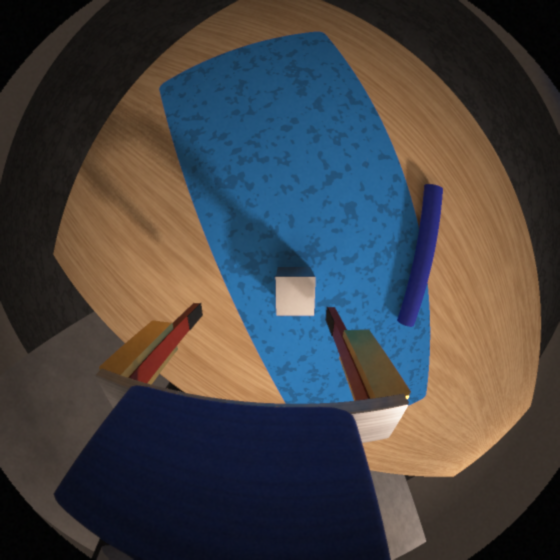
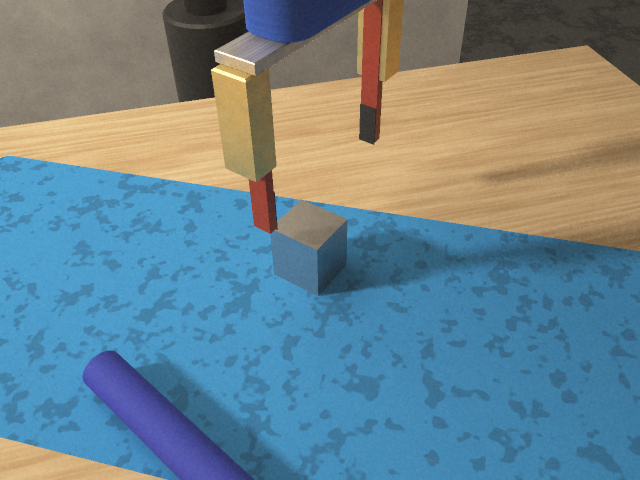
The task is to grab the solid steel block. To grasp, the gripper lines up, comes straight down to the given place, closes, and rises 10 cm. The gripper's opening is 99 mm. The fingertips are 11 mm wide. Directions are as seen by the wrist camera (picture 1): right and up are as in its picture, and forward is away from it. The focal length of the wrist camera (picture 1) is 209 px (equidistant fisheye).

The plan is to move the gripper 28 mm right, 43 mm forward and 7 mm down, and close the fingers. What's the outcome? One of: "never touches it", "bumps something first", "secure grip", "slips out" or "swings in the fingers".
never touches it

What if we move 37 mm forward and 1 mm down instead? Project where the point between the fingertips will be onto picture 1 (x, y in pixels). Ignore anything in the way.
(265, 307)

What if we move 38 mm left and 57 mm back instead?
(183, 325)

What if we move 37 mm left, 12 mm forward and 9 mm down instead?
(220, 318)

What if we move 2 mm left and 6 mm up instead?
(259, 303)
